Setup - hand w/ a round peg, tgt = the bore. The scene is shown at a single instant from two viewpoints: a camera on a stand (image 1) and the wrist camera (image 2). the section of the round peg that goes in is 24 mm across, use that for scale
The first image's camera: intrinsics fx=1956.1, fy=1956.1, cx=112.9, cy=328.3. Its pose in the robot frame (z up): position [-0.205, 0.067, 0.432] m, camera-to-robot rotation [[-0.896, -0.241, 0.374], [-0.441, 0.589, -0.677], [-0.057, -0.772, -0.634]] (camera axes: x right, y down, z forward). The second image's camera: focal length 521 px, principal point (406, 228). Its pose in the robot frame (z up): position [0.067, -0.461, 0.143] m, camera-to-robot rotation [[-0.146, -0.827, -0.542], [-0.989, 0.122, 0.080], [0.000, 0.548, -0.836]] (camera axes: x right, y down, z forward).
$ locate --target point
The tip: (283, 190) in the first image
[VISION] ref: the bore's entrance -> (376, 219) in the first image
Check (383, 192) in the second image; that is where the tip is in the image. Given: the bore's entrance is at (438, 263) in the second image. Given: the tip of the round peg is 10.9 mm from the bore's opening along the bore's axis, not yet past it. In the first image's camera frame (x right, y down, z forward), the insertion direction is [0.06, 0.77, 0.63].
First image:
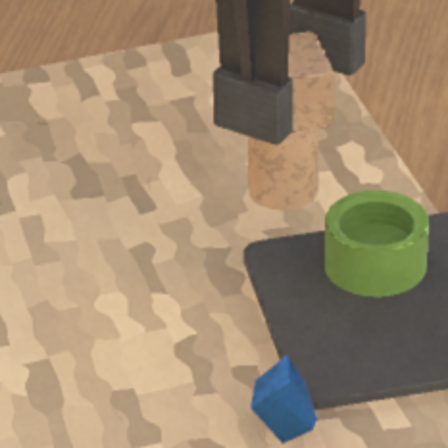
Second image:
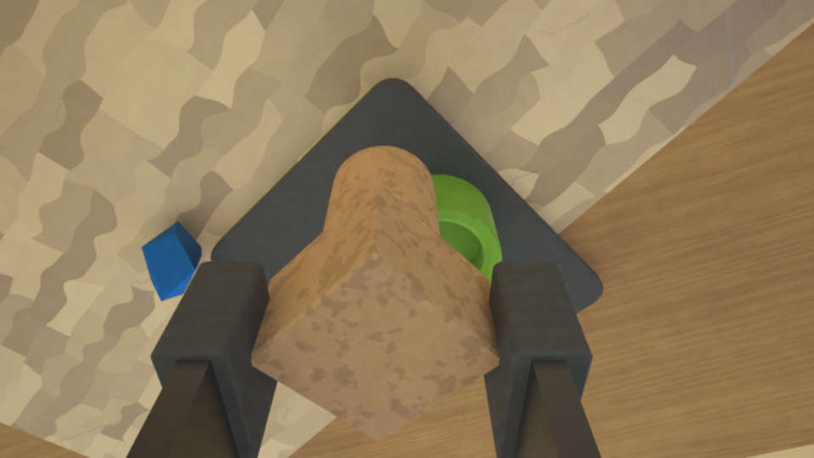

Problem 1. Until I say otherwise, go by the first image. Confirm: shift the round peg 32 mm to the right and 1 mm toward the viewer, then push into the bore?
Yes. It's already straight, so go ahead.
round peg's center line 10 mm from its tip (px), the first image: (283, 166)
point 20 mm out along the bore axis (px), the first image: (378, 172)
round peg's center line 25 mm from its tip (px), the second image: (381, 253)
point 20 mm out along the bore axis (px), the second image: (442, 311)
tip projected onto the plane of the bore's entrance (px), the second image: (385, 171)
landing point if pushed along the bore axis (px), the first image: (283, 215)
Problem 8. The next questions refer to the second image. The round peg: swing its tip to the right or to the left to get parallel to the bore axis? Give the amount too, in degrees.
1.0° right
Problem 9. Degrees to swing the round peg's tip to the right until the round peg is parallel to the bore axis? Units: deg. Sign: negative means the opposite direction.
1.0
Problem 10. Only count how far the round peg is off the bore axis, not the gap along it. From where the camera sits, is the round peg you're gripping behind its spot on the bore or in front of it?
In front
